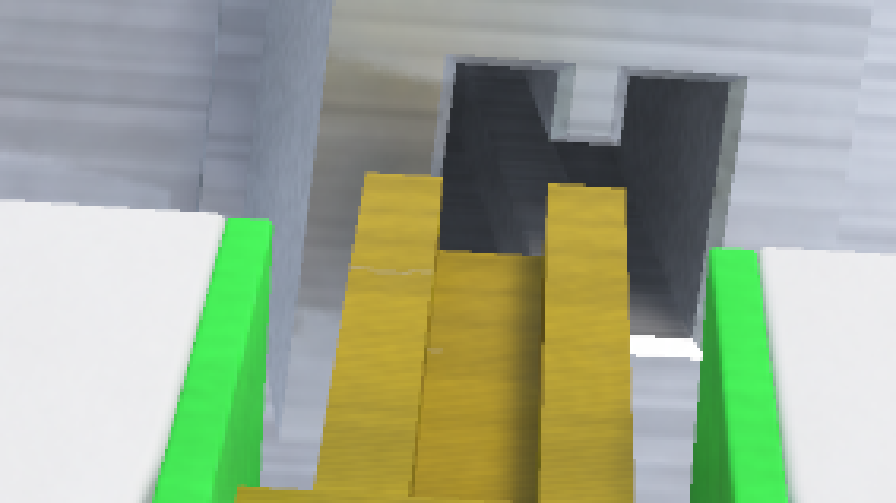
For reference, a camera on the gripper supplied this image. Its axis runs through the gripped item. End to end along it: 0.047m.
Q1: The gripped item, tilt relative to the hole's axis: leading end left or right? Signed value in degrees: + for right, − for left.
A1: 7

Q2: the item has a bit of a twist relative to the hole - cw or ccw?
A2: ccw

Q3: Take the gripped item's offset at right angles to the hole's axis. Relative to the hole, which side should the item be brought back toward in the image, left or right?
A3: Right

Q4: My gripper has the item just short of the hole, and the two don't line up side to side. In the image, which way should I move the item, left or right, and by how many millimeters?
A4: Right, 5 mm

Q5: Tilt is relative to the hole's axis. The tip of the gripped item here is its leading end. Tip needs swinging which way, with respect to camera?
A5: Toward the camera.

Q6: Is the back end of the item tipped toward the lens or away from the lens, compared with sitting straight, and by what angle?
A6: Toward the lens, 5°
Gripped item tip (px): [487, 302]
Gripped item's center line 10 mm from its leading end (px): [480, 405]
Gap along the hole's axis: 0.5 cm
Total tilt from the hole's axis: 9°
